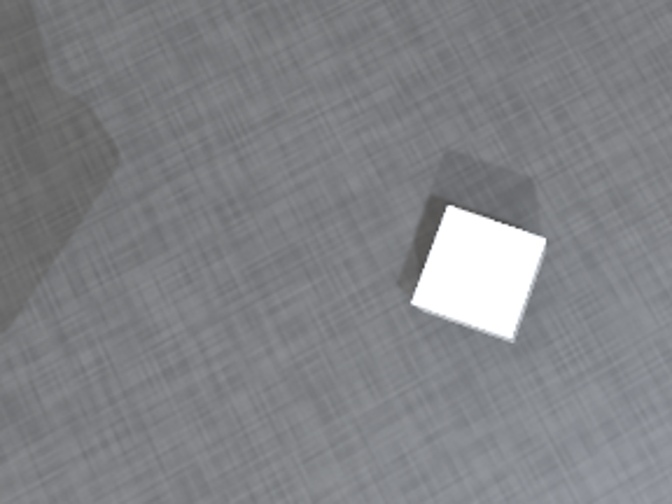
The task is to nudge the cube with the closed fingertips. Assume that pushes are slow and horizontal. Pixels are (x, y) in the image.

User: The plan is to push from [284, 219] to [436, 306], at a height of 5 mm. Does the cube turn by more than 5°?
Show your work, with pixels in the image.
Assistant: In the image, it goes mostly right.
The center of mass is at [482, 277].
The push's line passes below the center of mass.
Pushing right, below the center of mass, turns it counterclockwise.
Answer: Yes
